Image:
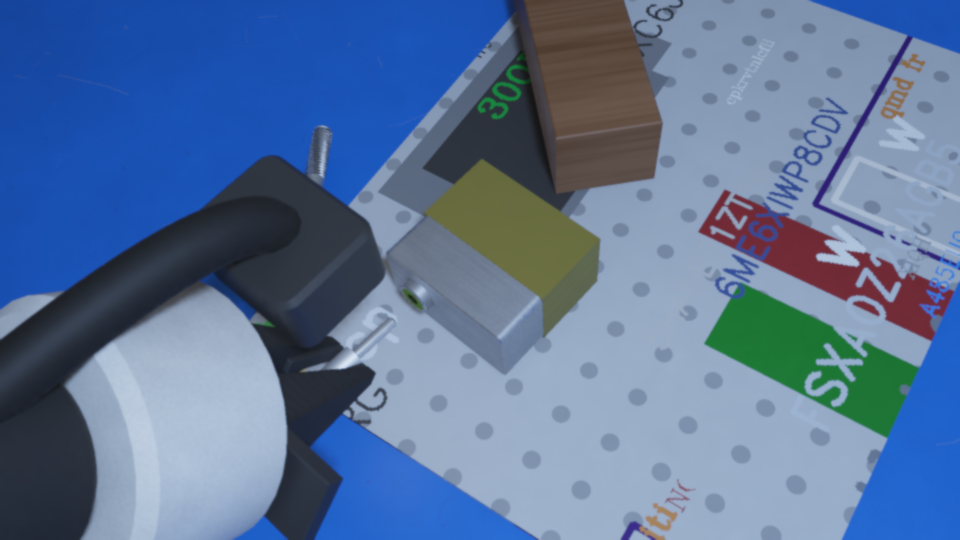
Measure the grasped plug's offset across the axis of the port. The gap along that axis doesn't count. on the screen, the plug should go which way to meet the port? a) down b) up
b
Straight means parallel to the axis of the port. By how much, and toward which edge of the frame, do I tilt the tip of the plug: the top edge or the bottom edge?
2° toward the top edge
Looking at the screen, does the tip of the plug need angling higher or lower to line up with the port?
Higher
